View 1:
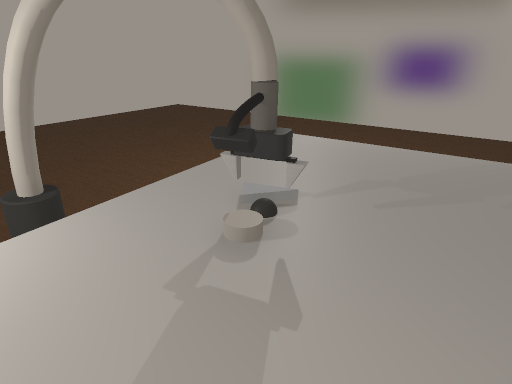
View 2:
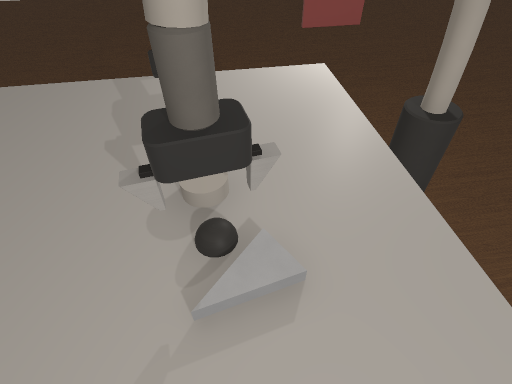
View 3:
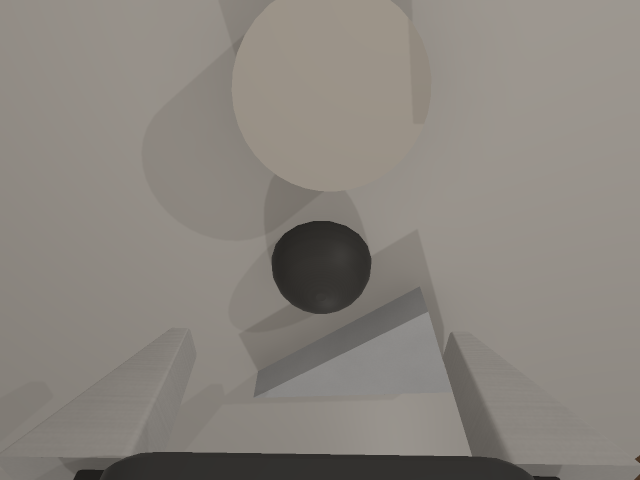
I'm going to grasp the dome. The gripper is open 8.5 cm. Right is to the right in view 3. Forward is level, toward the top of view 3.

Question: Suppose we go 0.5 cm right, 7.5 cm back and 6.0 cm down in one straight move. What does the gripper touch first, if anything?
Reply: The triangular block
